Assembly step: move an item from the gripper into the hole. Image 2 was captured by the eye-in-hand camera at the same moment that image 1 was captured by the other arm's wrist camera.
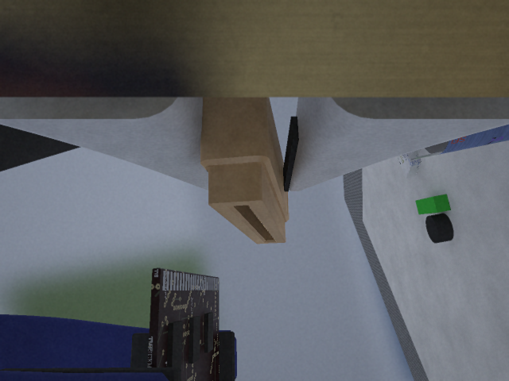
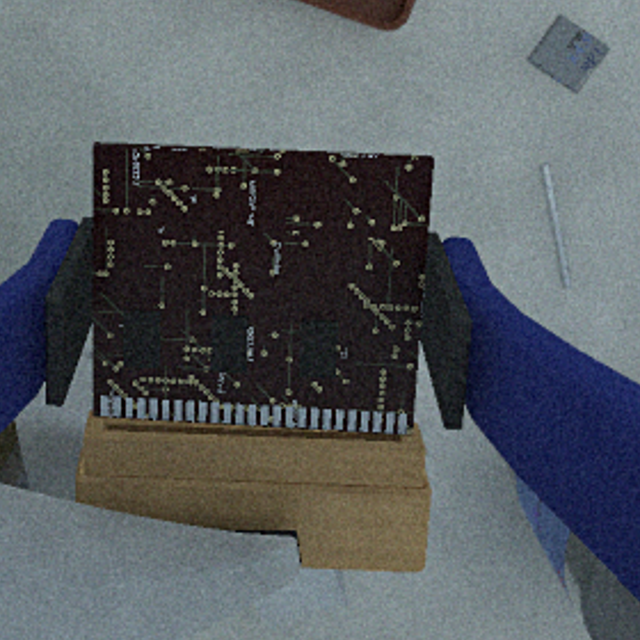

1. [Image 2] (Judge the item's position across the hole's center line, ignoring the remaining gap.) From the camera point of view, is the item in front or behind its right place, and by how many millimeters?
In front, 16 mm

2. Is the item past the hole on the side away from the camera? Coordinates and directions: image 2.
No

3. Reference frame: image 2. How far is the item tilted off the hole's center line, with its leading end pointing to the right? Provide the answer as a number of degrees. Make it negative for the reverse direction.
0

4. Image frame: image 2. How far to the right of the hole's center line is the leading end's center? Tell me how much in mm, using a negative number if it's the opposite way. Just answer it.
0

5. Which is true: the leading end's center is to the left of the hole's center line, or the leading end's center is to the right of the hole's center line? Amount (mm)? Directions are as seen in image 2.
0 mm

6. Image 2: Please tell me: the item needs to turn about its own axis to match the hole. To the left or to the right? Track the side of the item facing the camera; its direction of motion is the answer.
Right

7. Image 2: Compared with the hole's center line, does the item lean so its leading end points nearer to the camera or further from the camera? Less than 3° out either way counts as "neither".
neither
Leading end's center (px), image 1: (194, 273)
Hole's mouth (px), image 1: (258, 229)
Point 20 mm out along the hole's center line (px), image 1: (261, 310)
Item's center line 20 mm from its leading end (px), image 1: (193, 360)
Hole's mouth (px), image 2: (253, 430)
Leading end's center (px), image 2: (250, 424)
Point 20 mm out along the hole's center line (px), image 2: (257, 327)
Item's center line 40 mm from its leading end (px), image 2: (259, 191)
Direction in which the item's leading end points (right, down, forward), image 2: [-0.02, 0.97, 0.26]
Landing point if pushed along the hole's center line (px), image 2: (248, 482)
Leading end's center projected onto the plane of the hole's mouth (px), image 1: (195, 231)
